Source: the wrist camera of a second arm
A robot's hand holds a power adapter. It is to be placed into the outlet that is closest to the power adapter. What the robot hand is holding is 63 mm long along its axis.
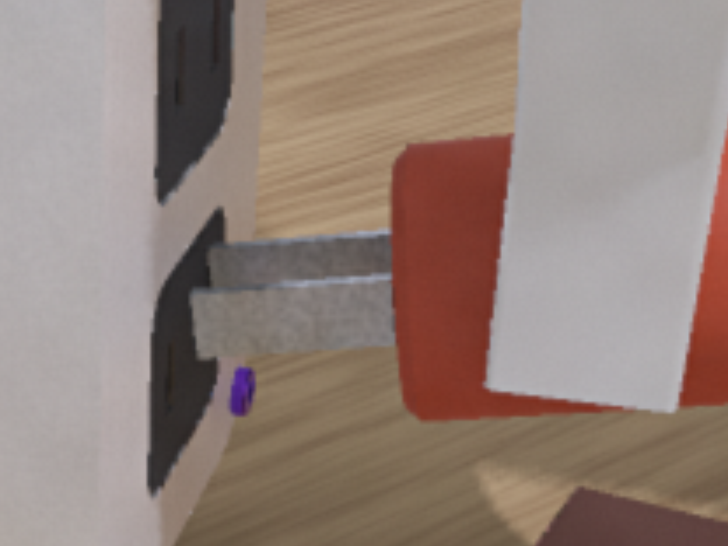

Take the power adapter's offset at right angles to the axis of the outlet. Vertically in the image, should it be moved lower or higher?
Lower
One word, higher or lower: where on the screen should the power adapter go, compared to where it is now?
lower
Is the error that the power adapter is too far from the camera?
No
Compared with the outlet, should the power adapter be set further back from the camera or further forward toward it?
Further back
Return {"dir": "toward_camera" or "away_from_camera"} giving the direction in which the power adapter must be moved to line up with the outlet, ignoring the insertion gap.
{"dir": "away_from_camera"}
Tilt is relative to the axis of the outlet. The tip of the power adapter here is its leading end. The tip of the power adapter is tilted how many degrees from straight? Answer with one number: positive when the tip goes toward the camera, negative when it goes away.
+3°
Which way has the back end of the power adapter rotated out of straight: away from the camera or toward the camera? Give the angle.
Away from the camera, 3°
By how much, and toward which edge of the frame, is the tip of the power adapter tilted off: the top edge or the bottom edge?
11° toward the bottom edge
